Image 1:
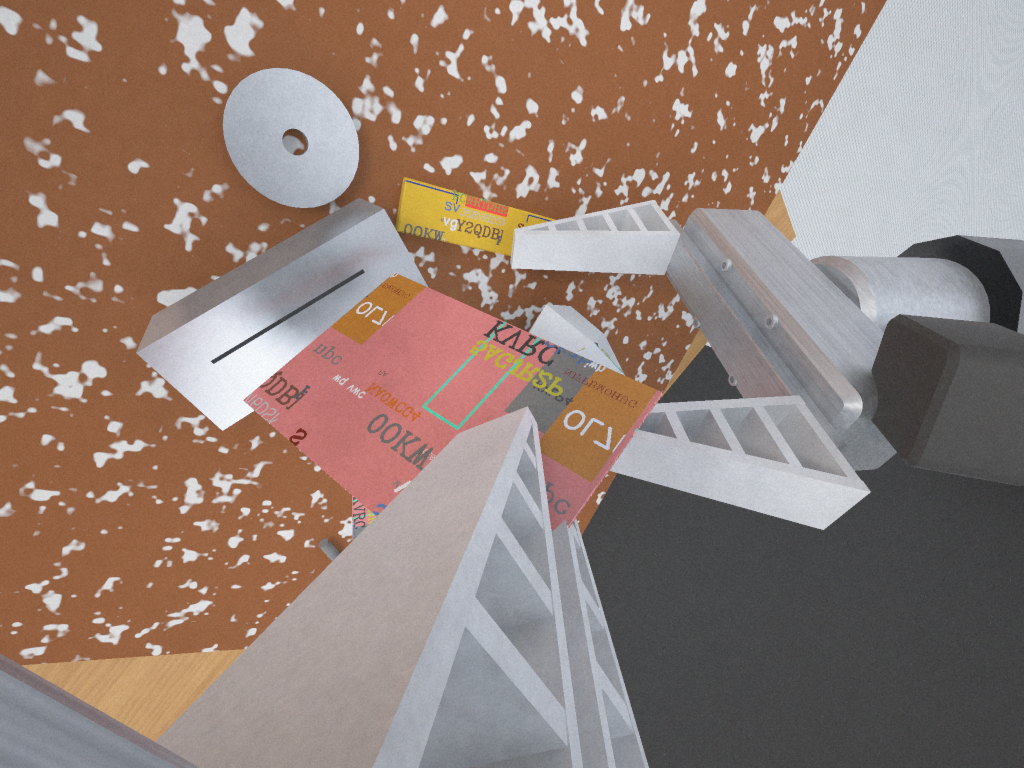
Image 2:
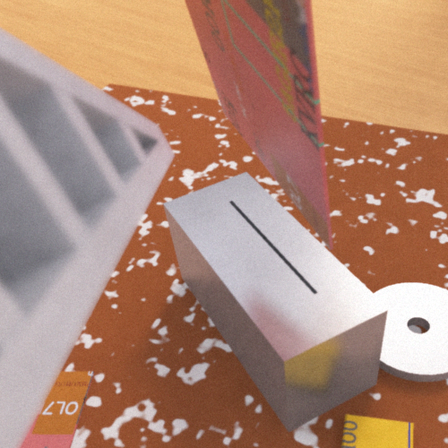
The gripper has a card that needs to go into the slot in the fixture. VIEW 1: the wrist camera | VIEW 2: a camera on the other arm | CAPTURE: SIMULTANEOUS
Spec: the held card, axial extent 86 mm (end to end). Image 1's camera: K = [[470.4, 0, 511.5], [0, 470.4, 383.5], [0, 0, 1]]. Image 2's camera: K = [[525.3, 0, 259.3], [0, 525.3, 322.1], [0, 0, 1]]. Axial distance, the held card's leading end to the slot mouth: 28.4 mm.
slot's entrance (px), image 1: [290, 315]
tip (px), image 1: [325, 331]
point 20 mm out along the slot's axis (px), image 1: [297, 335]
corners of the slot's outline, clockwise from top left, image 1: [213, 359], [360, 270], [362, 274], [216, 362]
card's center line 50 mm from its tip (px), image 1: [453, 410]
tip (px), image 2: [275, 176]
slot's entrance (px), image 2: [269, 242]
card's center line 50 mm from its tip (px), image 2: [236, 23]
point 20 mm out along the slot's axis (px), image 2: [265, 190]
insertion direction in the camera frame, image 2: [0.07, 0.66, 0.75]
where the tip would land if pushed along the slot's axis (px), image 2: [279, 255]
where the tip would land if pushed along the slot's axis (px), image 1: [311, 303]
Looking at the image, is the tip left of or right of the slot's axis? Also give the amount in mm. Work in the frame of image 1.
right, 7 mm
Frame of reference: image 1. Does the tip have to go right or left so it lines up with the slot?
left
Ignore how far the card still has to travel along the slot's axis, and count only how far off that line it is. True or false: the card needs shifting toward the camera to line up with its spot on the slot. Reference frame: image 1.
False
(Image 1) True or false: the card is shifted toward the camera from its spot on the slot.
True
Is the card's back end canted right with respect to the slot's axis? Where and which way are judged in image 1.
yes
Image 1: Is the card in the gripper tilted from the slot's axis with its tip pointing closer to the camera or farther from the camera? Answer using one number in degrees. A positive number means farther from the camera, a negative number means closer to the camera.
-12.3
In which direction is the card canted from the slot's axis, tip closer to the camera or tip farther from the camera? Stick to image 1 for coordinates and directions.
closer
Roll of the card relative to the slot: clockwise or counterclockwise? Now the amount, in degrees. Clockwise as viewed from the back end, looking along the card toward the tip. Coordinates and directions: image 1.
clockwise, 0.3°
